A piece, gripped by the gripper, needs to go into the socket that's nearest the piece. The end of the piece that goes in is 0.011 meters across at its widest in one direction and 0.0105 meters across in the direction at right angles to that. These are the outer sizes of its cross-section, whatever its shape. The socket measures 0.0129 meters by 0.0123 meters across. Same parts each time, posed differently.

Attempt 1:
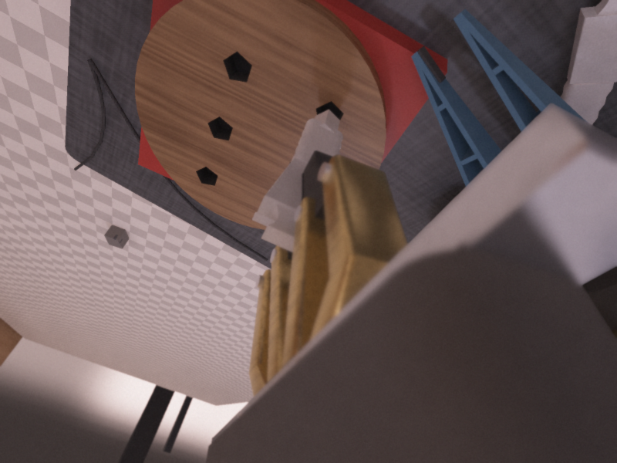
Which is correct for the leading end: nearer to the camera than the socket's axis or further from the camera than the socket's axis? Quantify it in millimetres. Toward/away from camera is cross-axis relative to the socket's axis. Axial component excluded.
0.0 mm
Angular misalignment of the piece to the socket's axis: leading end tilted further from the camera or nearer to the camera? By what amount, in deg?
0°
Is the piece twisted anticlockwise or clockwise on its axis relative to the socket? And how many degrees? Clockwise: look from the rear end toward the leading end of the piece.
0°
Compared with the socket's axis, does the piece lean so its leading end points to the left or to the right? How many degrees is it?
0°

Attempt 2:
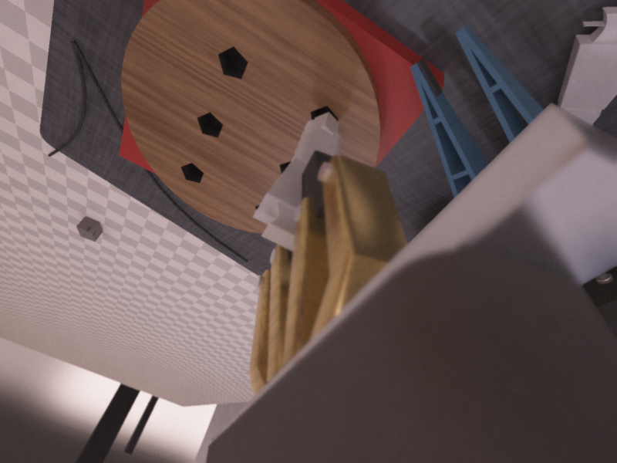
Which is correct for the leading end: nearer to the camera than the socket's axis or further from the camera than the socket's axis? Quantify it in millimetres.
0.6 mm further
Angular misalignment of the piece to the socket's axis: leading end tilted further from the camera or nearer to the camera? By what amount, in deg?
0°
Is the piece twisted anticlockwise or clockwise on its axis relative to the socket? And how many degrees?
2° anticlockwise
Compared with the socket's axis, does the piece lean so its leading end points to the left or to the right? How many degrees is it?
0°
